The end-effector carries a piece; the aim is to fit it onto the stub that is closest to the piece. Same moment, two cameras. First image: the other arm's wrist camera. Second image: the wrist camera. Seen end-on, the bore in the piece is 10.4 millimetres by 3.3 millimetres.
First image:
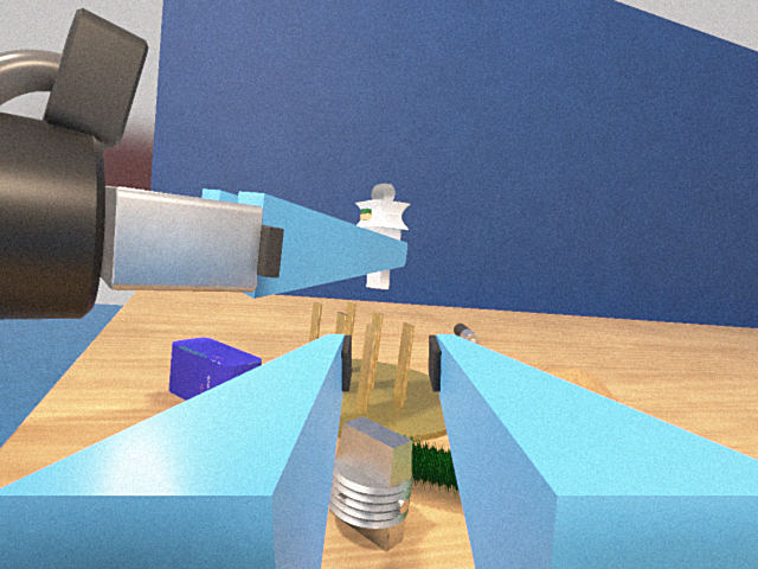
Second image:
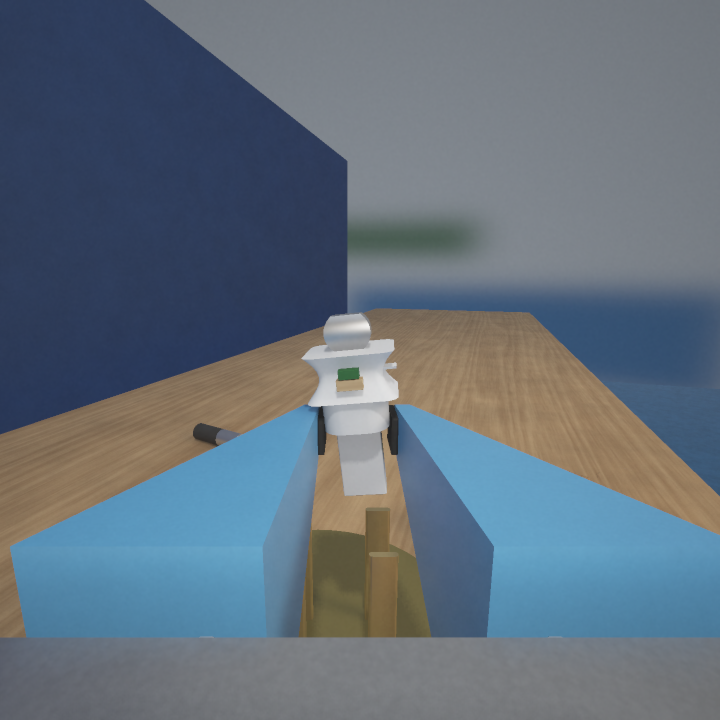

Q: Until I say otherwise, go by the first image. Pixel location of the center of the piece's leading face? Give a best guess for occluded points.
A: (377, 288)
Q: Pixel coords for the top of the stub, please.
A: (372, 325)
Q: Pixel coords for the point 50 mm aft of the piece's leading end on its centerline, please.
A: (382, 199)
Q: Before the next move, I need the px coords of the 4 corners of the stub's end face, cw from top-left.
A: (365, 323), (369, 323), (379, 327), (375, 328)
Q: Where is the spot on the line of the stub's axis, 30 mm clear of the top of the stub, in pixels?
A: (379, 272)
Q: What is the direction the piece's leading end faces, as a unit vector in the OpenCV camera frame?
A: [-0.06, 1.00, 0.04]
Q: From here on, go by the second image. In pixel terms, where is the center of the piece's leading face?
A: (365, 490)
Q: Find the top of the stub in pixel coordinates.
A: (383, 554)
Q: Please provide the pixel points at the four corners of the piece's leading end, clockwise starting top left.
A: (346, 486), (387, 484), (386, 494), (344, 496)
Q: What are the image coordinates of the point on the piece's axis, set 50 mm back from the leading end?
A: (348, 340)
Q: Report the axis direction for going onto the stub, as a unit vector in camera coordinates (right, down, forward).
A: [0.00, 0.98, 0.20]
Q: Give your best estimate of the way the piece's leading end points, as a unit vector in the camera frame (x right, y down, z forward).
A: [0.11, 0.97, 0.20]
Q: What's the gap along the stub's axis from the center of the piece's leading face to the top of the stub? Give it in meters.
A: 0.0204 m
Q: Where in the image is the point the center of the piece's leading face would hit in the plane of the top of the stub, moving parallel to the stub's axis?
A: (365, 545)
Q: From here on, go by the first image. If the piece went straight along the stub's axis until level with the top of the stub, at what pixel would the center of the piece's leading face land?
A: (372, 323)
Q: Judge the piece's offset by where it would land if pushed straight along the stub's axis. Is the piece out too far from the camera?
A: Yes
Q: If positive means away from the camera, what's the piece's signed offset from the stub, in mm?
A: +7.4 mm
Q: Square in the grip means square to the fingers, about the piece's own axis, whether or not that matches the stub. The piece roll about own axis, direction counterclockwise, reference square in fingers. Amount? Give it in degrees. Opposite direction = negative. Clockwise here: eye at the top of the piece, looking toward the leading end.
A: -6
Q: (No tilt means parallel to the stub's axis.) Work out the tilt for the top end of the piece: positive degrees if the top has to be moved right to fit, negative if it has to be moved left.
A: +4°
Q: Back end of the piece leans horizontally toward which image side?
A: Left
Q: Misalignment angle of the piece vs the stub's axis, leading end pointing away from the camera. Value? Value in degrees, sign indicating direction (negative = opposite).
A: -5
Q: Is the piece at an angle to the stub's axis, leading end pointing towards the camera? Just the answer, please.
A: Yes
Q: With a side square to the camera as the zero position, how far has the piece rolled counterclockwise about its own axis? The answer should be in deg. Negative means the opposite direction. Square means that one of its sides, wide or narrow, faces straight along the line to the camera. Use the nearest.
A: 31
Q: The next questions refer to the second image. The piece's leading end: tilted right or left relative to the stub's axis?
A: Right
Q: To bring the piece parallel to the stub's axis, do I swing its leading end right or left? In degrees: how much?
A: Left, 6°
